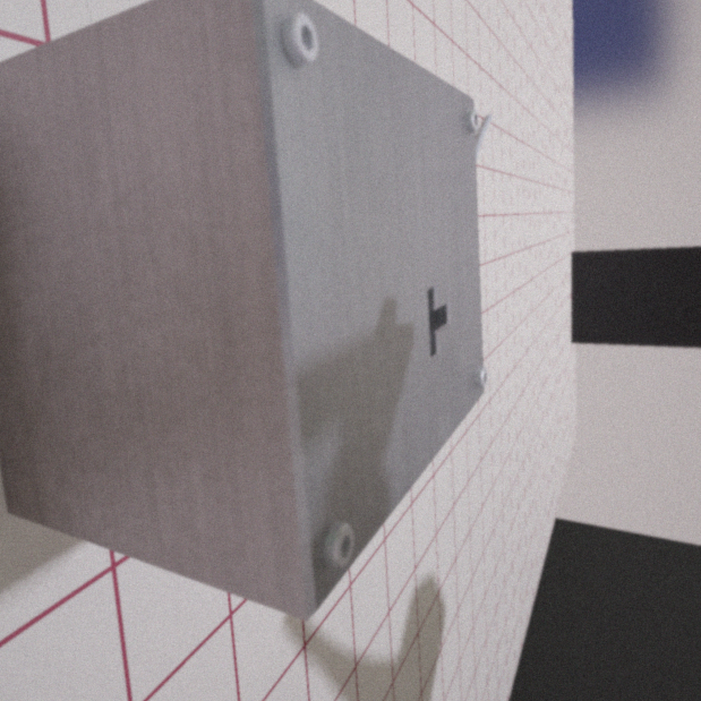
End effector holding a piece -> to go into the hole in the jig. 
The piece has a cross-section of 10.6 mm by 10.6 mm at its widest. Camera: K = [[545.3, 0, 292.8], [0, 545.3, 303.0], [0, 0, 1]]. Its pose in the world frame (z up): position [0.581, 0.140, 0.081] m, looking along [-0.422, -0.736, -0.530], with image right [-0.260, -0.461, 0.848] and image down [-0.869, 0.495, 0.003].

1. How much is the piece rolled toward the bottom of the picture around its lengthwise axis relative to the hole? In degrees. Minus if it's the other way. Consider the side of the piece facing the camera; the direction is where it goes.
-9
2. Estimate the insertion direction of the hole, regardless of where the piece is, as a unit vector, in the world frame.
[0.00, 0.00, -1.00]
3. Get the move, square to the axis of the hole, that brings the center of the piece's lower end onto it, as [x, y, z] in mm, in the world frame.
[-9.8, -10.4, 0.0]
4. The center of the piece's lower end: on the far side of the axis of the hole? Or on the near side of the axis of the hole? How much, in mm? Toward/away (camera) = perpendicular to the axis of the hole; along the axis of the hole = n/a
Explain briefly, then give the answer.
Tip at [574, 297], hole at [440, 319]
Gap along the axis ≈ 20.9 mm
Pushed straight in, it lands at [411, 297]
Its miss has a component of 29.3 px to the near side
Scale that way ≈ 2.09 px/mm
Offset = 29.3 / 2.09 = 14.0 mm
So: near side, 14.0 mm
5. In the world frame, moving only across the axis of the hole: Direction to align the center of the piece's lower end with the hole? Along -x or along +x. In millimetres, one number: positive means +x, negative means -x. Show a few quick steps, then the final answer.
Move toward the bottom of the picture ≈ 3.2 mm, along [-0.86, 0.51, 0.00]
Move to the far side ≈ 14.0 mm, along [-0.51, -0.86, 0.00]
x: 3.2 × -0.86 + 14.0 × -0.51 = -9.9 mm
So: -9.9
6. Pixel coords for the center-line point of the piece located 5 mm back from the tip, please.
[622, 297]
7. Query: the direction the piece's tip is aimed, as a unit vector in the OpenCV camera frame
[-0.85, 0.00, 0.53]
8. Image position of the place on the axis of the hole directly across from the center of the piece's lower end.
[583, 321]
